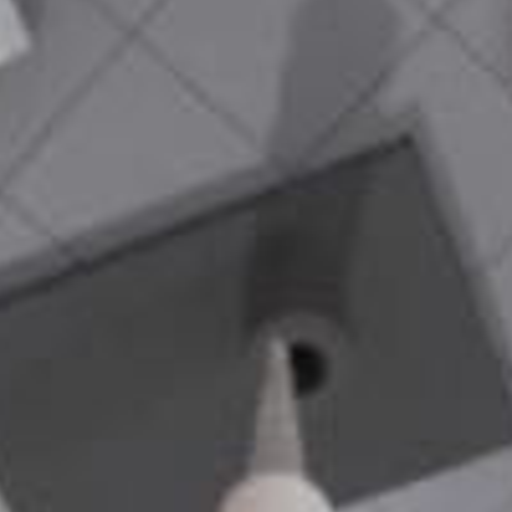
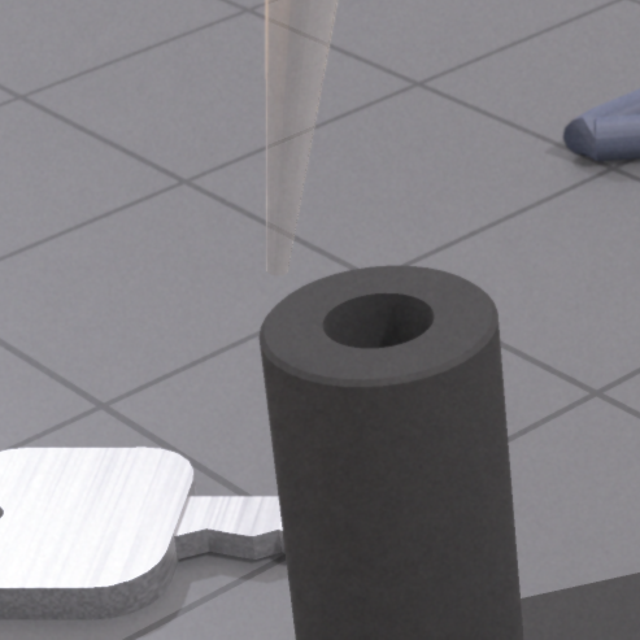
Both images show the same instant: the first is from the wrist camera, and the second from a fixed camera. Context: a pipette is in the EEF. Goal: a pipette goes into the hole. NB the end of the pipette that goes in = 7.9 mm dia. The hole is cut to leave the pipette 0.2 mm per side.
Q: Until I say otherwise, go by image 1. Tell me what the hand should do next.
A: Swing the pipette's tail end 11° closer to the camera, pivoting on its leading end. Move the pipette 0.30 cm right and 0.65 cm farther from the camera. Then slide it straight in.
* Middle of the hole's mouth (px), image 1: [299, 369]
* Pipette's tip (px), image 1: [278, 342]
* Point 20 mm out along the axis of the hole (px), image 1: [301, 421]
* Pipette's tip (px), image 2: [277, 270]
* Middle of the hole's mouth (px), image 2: [378, 320]
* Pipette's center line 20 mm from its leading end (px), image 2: [299, 23]
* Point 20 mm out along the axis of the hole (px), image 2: [354, 77]
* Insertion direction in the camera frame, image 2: [0.06, 0.90, 0.44]
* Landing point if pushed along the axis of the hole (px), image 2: [285, 341]
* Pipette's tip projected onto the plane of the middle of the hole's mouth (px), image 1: [278, 328]
